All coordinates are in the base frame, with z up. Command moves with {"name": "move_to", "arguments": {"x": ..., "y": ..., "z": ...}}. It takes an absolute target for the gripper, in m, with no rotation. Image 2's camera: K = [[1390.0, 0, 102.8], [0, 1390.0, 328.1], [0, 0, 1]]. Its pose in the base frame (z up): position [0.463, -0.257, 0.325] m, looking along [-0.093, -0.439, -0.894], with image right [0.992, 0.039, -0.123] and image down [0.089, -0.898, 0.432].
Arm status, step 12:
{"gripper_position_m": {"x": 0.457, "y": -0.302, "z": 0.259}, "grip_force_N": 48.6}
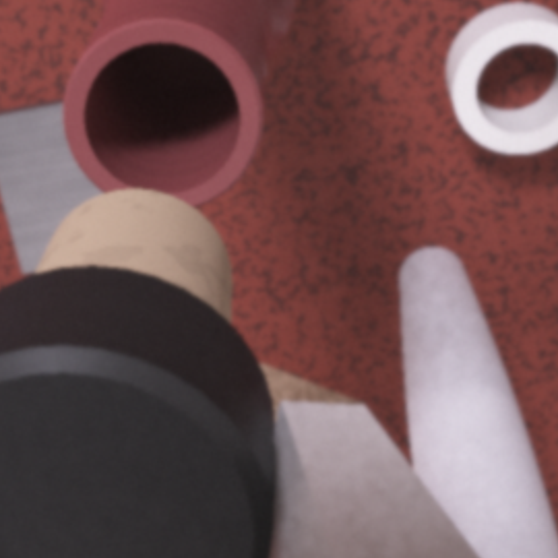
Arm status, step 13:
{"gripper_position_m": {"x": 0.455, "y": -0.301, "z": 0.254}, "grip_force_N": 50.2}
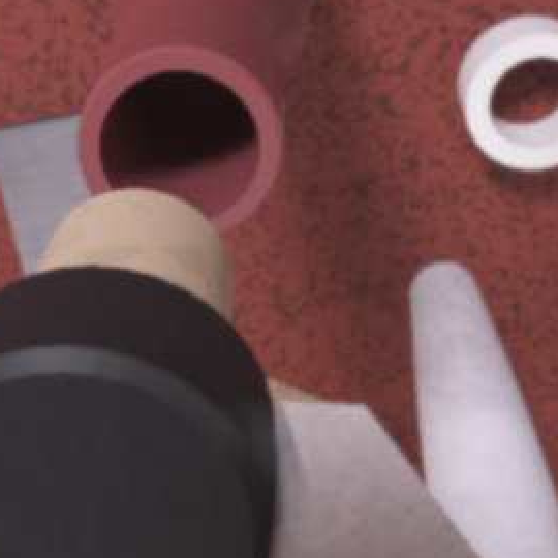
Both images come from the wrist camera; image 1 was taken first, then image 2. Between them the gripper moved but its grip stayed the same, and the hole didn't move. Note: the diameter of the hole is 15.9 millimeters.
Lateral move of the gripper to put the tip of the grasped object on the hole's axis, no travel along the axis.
{"name": "move_to", "arguments": {"x": 0.456, "y": -0.301, "z": 0.254}}
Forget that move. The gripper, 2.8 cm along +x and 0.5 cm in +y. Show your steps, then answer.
Now at {"x": 0.455, "y": -0.301, "z": 0.254}
Move by {"x": 0.028, "y": 0.005, "z": 0.000}
x: 0.455 + 0.028 = 0.483
y: -0.301 + 0.005 = -0.296
z: 0.254 + 0.000 = 0.254
Answer: {"name": "move_to", "arguments": {"x": 0.483, "y": -0.296, "z": 0.254}}
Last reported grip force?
50.2 N
